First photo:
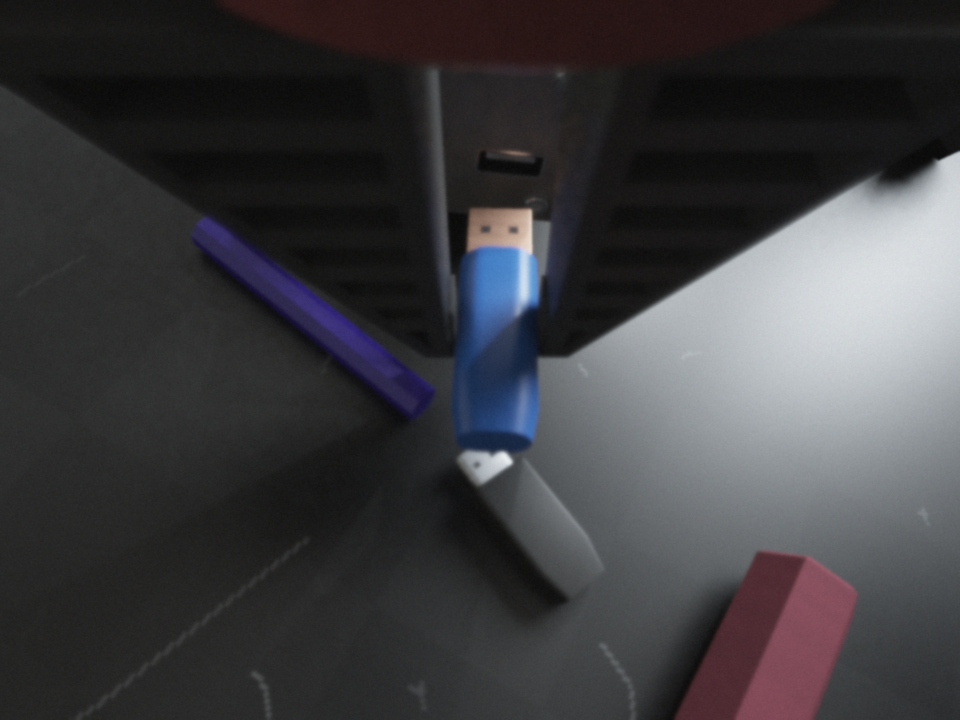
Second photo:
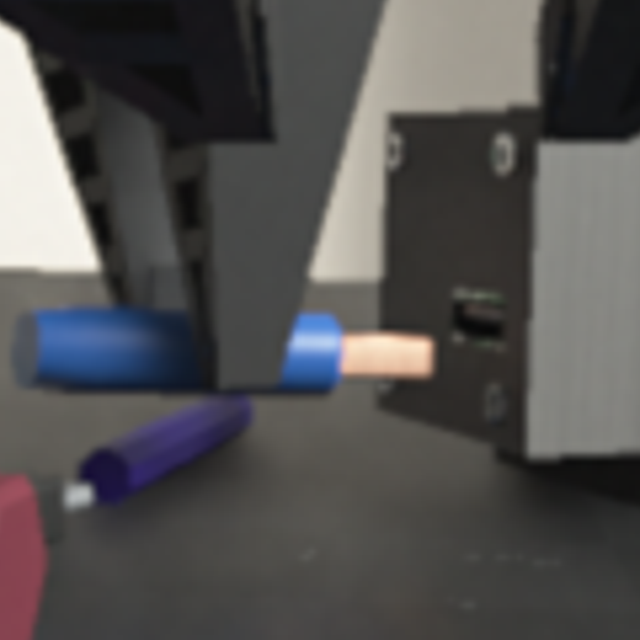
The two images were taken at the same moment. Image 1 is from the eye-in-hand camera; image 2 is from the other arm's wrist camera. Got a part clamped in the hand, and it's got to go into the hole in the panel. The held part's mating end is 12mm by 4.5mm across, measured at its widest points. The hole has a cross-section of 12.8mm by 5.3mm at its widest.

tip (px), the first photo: [499, 216]
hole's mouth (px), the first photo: [510, 164]
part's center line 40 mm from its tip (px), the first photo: [495, 394]
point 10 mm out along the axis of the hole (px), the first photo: [510, 201]
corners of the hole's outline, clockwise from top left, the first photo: [479, 150], [544, 157], [539, 177], [476, 170]
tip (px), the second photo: [407, 358]
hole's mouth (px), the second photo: [479, 319]
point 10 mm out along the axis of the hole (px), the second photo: [409, 319]
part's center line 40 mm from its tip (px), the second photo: [98, 350]
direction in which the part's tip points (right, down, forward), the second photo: [0.90, 0.07, 0.43]
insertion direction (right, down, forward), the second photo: [0.89, 0.03, 0.45]
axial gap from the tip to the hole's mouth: 9.3 mm
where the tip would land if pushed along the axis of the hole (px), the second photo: [472, 357]
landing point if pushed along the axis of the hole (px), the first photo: [500, 181]
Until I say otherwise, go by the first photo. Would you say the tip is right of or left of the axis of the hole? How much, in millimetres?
left, 2.1 mm
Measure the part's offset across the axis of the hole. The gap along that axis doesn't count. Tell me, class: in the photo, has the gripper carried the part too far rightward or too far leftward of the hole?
It has carried it too far leftward.
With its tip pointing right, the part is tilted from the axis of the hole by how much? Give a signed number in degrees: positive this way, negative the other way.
1
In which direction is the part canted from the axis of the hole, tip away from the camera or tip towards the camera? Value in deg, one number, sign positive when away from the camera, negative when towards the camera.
2
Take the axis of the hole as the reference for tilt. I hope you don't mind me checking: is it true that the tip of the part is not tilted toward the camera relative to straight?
Yes
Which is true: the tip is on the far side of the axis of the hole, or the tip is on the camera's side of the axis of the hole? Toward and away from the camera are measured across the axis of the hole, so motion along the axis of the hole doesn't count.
far side
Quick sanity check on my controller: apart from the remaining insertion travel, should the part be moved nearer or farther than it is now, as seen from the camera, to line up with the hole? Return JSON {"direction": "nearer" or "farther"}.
{"direction": "nearer"}
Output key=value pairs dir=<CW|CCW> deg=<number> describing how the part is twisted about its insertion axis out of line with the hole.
dir=CCW deg=7
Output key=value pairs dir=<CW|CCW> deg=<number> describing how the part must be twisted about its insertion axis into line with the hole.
dir=CW deg=7
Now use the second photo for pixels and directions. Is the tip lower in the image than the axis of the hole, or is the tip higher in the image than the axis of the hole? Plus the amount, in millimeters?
lower, 4.8 mm
